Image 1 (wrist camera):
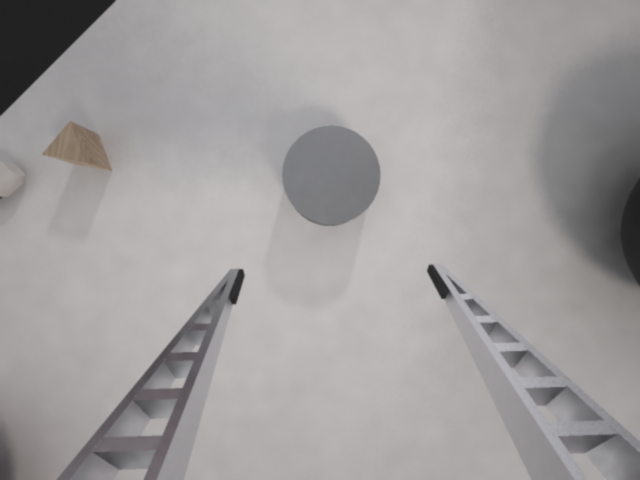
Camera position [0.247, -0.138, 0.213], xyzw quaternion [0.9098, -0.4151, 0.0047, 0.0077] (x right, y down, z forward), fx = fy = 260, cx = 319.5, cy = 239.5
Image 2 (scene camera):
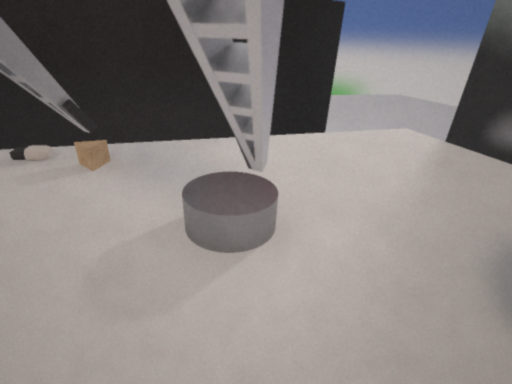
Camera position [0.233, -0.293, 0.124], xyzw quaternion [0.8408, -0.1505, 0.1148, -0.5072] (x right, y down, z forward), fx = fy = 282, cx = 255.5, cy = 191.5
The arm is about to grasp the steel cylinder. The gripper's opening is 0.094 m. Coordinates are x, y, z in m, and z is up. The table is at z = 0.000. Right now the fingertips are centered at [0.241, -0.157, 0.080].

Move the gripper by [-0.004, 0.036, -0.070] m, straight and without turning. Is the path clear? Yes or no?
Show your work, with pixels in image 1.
Path of the gripper's tip: [336, 269] to [290, 232]
Height above the table: 0.080 m to 0.010 m
Nothing is in the way.
Answer: Yes

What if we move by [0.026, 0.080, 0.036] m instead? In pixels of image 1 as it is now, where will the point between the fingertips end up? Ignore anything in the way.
[226, 88]

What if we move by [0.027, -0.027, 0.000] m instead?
[409, 264]

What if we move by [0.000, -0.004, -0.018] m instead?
[339, 270]

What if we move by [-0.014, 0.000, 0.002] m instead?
[318, 291]
